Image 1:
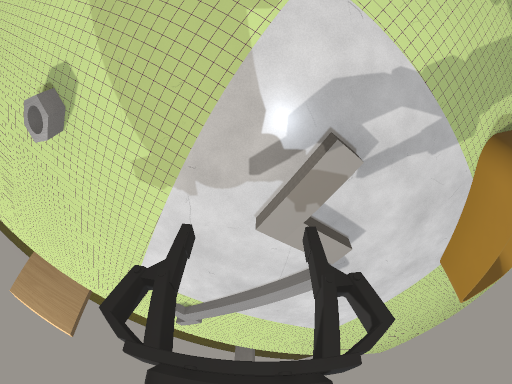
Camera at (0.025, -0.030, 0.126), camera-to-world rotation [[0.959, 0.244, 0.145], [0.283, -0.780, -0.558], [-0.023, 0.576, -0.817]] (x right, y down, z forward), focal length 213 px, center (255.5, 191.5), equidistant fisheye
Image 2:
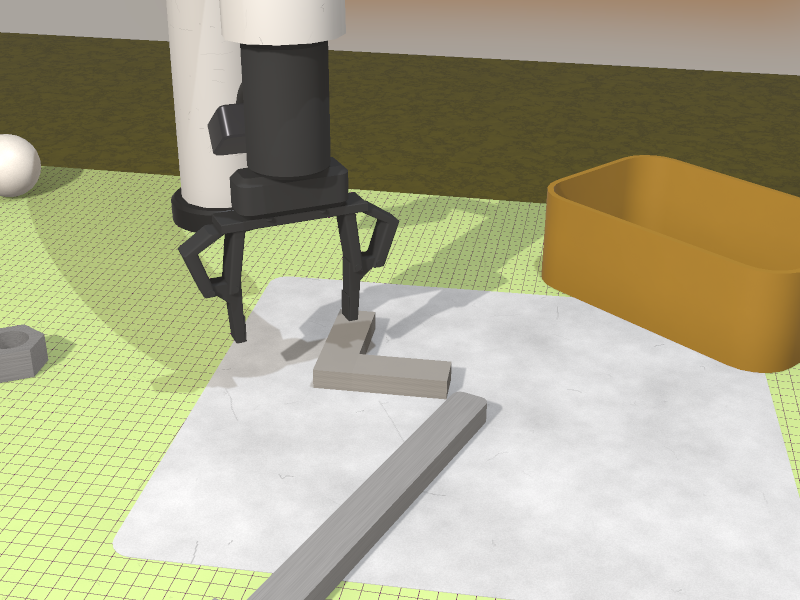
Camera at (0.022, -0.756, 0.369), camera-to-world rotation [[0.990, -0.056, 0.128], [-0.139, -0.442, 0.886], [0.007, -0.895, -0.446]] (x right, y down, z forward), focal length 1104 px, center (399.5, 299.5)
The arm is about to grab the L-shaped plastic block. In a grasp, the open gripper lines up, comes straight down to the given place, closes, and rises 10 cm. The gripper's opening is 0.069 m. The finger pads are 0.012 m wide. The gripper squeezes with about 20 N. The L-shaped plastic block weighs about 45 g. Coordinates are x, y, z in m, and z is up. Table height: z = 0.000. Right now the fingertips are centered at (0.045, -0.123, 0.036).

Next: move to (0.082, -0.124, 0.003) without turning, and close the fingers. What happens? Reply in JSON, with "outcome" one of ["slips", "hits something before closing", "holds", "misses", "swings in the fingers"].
{"outcome": "holds"}

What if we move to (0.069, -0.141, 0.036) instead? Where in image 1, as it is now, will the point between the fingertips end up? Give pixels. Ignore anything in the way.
(275, 257)
